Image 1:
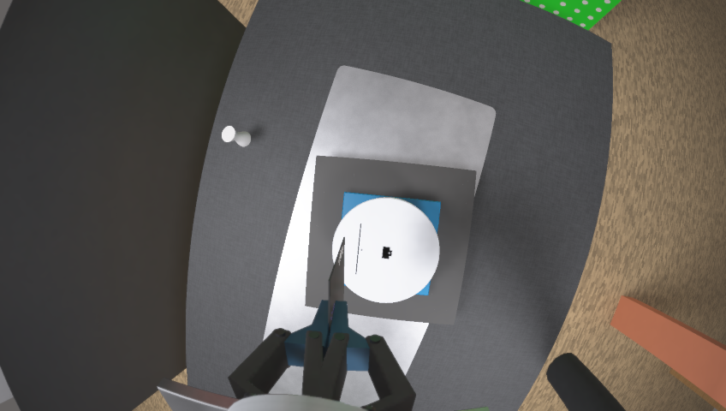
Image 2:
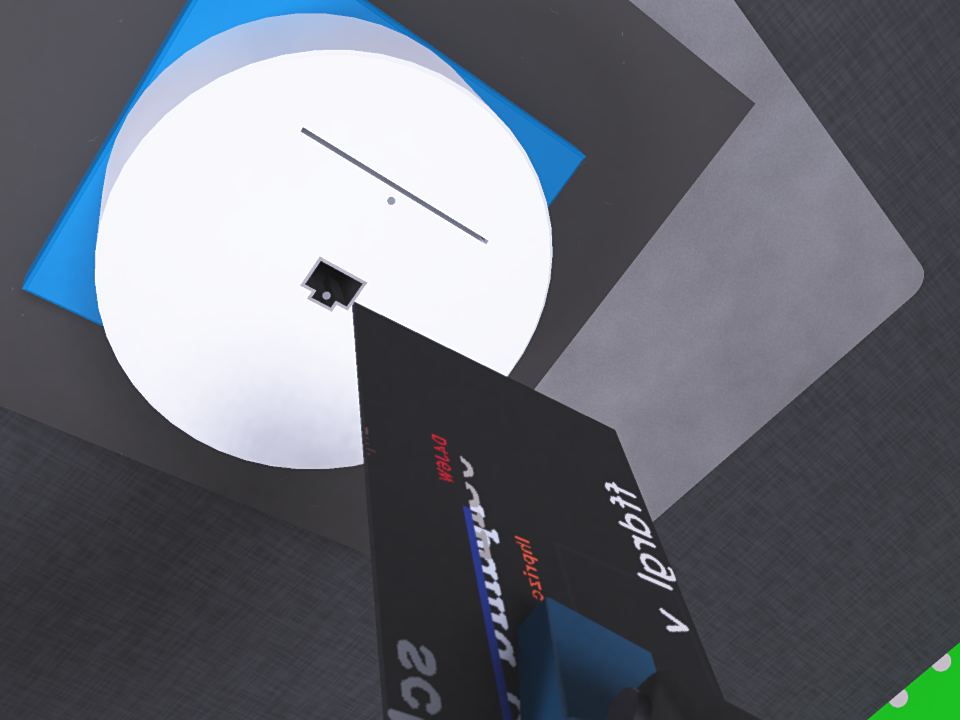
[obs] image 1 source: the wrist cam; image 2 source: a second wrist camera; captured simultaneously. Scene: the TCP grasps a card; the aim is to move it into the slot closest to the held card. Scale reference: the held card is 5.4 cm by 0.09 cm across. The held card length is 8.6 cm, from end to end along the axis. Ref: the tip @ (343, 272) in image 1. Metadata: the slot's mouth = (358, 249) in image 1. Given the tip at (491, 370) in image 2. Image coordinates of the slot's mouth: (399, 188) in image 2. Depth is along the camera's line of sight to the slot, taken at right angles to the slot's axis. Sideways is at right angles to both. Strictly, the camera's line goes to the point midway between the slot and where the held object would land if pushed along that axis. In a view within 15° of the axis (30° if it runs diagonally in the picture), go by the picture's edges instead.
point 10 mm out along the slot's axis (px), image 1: (356, 251)
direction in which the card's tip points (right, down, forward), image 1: [0.01, -0.12, 0.99]
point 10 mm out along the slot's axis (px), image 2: (407, 203)
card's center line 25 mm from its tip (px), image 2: (515, 462)
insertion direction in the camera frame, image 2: [-0.26, -0.48, 0.84]
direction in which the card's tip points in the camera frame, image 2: [-0.14, -0.54, 0.83]
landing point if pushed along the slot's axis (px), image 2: (395, 194)
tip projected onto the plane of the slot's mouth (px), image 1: (359, 249)
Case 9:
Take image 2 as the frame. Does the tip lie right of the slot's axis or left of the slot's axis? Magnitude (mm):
2 mm left
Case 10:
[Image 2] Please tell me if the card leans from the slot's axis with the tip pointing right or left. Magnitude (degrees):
7.8° right
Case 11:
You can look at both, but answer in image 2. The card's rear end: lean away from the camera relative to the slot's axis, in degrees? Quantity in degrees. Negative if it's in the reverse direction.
0.3
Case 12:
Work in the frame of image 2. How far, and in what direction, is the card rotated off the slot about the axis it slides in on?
3.5 degrees counterclockwise
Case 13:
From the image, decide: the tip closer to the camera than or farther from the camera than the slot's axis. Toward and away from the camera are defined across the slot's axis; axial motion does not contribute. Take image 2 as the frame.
farther
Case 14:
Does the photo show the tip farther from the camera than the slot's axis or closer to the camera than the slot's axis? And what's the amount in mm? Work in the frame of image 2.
1 mm farther
